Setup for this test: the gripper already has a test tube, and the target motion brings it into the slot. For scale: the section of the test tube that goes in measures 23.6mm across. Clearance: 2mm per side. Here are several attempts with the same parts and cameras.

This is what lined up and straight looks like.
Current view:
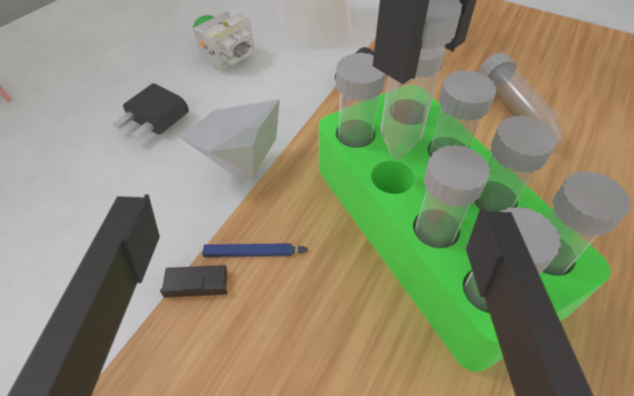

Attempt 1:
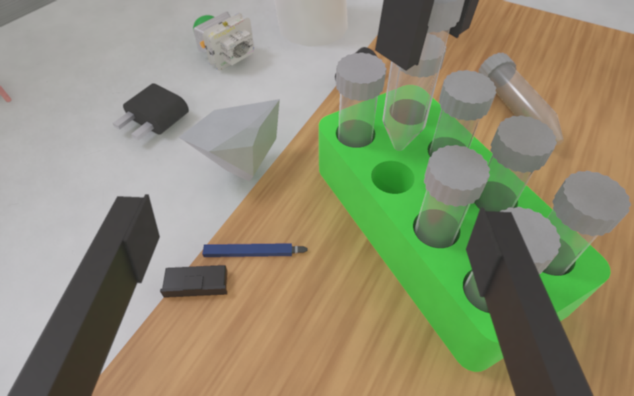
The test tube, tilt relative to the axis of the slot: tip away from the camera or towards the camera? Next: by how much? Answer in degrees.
0°
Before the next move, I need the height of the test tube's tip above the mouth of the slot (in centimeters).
2.73 cm

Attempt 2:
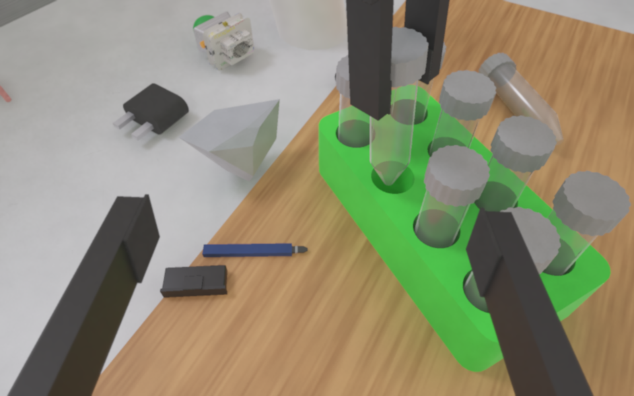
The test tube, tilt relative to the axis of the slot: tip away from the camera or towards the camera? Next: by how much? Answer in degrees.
0°
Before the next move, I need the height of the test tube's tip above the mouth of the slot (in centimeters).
0.09 cm

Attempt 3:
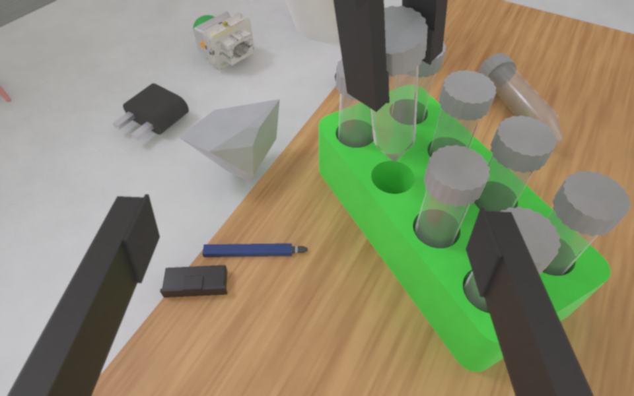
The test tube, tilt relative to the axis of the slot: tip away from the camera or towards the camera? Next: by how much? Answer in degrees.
away, 10°
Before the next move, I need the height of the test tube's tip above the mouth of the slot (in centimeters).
1.63 cm

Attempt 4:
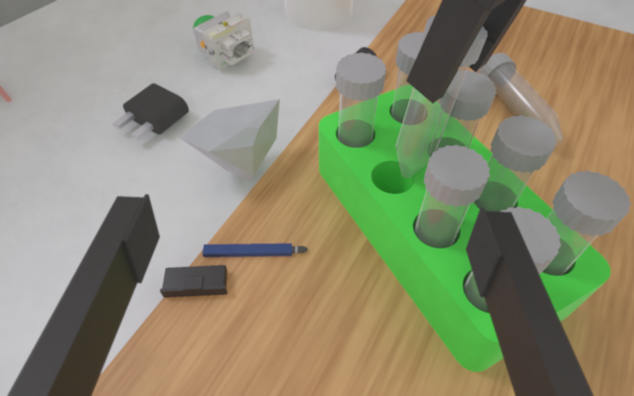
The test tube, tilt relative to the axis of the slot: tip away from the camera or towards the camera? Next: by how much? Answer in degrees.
towards, 9°
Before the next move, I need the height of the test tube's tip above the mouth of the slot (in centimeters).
0.07 cm

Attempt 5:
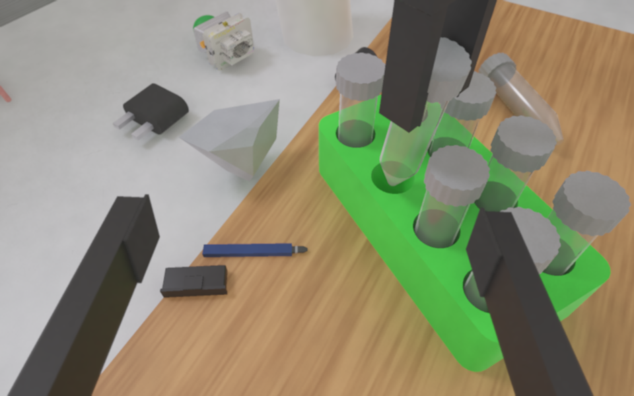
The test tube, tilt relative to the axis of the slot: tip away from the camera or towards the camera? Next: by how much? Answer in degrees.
away, 4°
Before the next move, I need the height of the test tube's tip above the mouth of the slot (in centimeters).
0.38 cm
